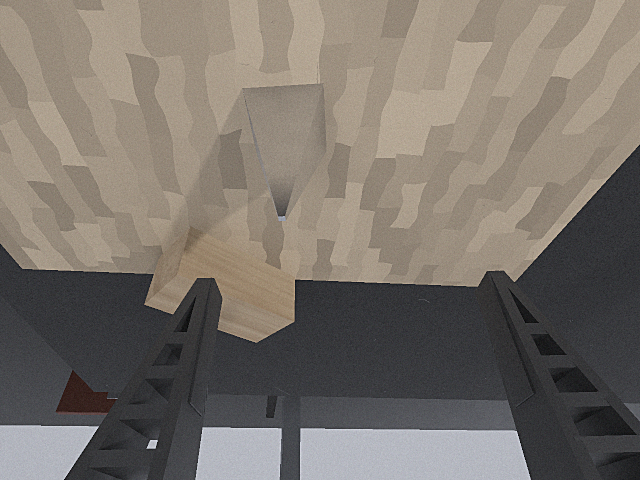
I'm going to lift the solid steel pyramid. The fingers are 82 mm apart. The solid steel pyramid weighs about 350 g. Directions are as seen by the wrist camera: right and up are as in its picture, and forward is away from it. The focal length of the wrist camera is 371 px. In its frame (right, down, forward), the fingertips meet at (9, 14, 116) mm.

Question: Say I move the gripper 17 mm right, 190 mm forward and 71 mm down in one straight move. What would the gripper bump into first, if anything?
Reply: Nothing

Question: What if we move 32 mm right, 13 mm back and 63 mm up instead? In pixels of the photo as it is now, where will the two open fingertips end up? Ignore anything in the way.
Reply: (321, 65) and (616, 60)

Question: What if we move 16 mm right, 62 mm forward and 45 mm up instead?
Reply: (287, 178) and (457, 174)

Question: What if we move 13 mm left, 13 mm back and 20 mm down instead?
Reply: (159, 366) and (452, 359)

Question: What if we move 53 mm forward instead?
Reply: (250, 273) and (429, 268)
